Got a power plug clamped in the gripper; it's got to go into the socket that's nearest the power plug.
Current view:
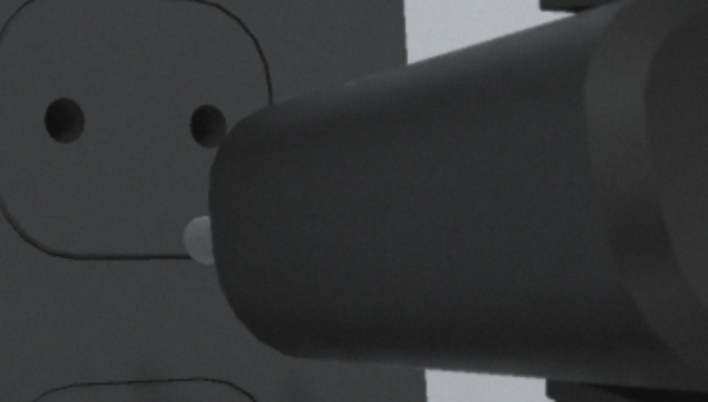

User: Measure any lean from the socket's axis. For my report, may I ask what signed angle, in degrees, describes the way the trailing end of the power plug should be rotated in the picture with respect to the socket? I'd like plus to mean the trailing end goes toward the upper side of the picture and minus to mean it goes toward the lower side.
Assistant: -7°
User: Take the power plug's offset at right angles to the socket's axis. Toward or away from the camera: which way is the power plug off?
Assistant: Away from the camera
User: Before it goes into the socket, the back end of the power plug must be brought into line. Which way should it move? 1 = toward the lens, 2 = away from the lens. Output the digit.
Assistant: 2
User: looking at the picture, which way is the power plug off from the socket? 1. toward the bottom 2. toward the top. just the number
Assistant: 1
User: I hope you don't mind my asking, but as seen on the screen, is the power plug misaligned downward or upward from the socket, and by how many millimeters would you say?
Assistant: Downward, 11.7 mm
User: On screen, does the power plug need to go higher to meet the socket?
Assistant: Yes
